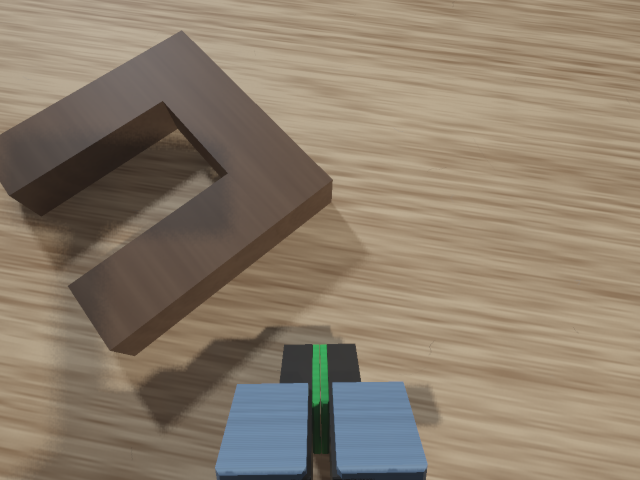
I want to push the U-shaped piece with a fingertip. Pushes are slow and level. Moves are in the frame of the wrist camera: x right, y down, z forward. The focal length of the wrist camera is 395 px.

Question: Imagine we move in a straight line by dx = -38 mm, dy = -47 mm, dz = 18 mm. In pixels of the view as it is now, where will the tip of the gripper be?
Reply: [219, 227]

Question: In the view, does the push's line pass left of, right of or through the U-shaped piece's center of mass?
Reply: Through it

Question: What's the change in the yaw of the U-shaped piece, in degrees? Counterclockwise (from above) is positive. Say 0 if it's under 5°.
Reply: 0
